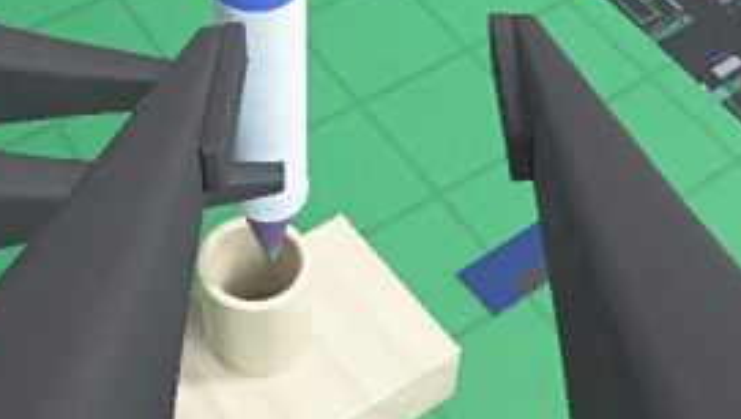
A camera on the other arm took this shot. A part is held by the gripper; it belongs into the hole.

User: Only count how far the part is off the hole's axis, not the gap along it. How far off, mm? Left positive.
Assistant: -4 mm
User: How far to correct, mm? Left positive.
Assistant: 4 mm
